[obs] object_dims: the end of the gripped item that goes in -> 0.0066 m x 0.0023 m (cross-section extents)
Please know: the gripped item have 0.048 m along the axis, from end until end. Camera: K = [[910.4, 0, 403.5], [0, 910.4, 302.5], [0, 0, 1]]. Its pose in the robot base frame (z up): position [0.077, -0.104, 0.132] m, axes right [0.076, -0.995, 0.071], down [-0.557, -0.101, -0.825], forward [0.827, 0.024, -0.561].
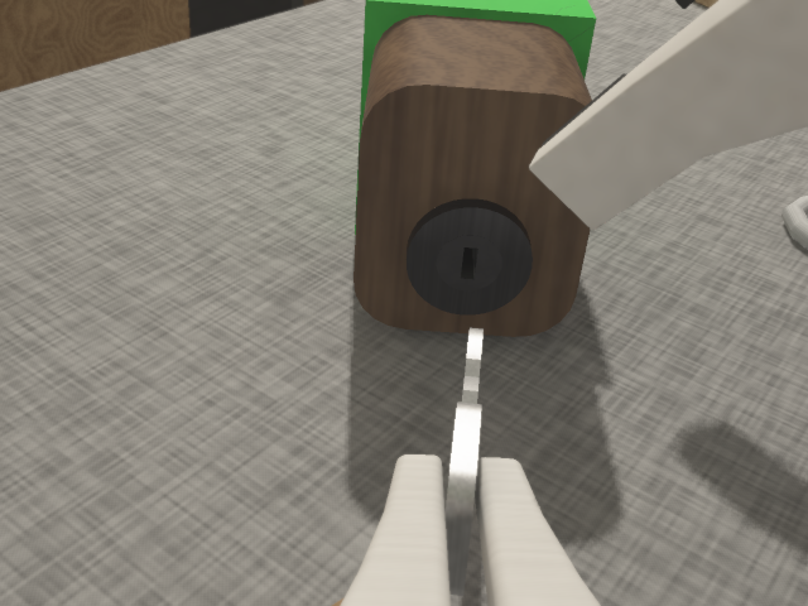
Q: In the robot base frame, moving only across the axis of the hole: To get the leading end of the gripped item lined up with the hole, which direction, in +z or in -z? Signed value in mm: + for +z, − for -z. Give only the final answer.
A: -2.0
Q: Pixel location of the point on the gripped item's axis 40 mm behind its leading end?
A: (459, 509)
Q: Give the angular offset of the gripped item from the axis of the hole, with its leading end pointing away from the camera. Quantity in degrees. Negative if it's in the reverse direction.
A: 0.9
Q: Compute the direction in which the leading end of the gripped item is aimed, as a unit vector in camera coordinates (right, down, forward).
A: [0.12, -0.55, 0.83]
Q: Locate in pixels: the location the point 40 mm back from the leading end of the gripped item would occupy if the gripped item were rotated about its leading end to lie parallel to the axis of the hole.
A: (488, 512)
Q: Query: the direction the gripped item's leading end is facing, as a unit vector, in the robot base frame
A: [1.00, -0.04, 0.00]
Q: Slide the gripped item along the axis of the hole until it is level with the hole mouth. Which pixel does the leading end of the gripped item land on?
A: (470, 254)
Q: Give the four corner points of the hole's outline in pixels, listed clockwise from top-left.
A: (464, 247), (478, 248), (474, 279), (460, 278)
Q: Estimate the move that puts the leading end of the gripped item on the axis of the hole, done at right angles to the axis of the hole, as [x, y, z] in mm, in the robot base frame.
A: [0.0, 0.0, -2.0]
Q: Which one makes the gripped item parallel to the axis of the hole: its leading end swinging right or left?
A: Left
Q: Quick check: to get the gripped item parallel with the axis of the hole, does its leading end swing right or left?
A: Left
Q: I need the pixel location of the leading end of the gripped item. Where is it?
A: (475, 333)
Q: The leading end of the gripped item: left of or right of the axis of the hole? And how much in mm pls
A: Right, 0.3 mm
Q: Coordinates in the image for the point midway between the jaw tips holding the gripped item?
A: (457, 473)
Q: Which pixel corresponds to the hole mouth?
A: (469, 263)
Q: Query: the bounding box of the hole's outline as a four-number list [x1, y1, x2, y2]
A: [460, 247, 478, 279]
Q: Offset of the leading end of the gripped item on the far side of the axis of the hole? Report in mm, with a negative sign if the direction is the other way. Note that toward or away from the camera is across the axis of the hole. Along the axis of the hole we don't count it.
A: -2.0
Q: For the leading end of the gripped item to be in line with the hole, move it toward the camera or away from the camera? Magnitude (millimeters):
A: Away, 2.0 mm
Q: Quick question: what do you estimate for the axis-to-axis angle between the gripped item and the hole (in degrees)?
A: 5.6°
